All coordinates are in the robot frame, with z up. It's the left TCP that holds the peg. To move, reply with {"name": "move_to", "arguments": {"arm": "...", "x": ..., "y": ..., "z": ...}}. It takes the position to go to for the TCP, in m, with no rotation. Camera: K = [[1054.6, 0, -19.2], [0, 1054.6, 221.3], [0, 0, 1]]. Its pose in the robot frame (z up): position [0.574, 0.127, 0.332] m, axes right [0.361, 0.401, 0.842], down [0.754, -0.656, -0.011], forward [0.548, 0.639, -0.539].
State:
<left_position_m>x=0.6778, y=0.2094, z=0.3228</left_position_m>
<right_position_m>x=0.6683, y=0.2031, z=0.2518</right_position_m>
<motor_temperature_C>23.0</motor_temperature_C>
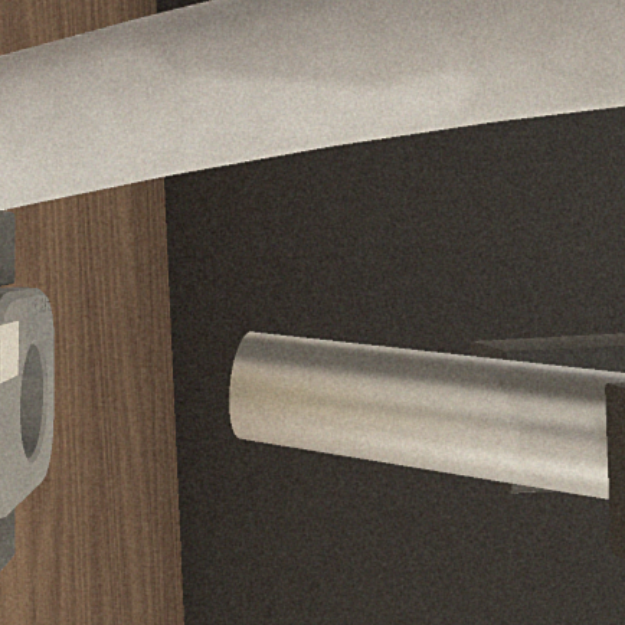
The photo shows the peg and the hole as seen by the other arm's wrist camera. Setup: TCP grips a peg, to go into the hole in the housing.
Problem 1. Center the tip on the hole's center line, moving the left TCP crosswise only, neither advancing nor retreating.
{"name": "move_to", "arguments": {"arm": "left", "x": 0.6741, "y": 0.2022, "z": 0.3251}}
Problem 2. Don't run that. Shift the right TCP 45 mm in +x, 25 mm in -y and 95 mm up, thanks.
{"name": "move_to", "arguments": {"arm": "right", "x": 0.7133, "y": 0.1781, "z": 0.3468}}
